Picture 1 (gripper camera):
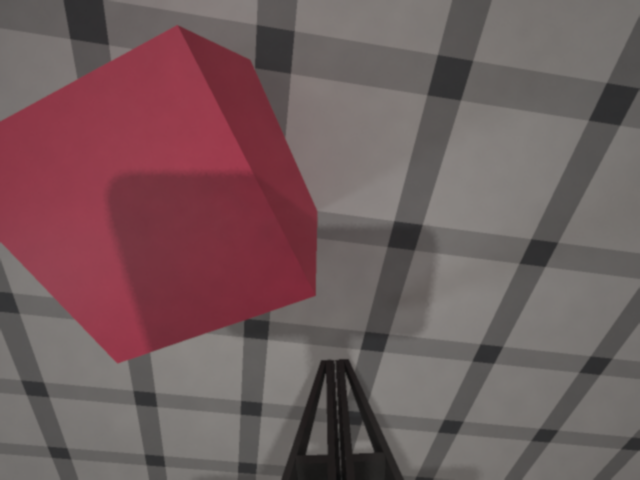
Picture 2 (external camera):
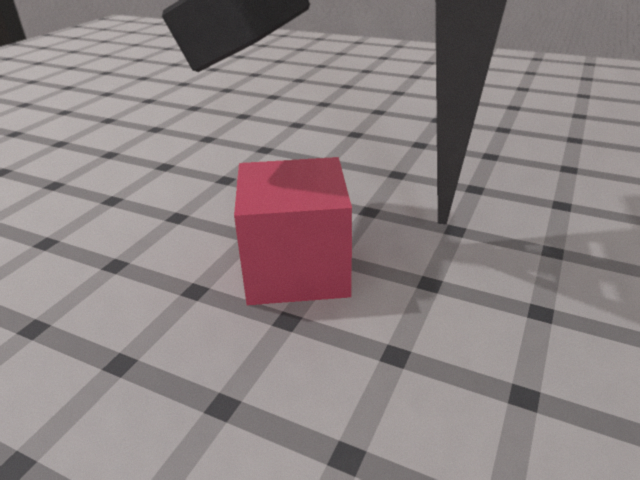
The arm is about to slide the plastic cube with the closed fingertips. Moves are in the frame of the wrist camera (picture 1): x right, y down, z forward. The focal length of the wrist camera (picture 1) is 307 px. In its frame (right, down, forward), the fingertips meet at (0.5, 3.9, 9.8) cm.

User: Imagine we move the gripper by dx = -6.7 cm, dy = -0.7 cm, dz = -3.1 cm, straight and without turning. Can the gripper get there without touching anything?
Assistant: Yes.
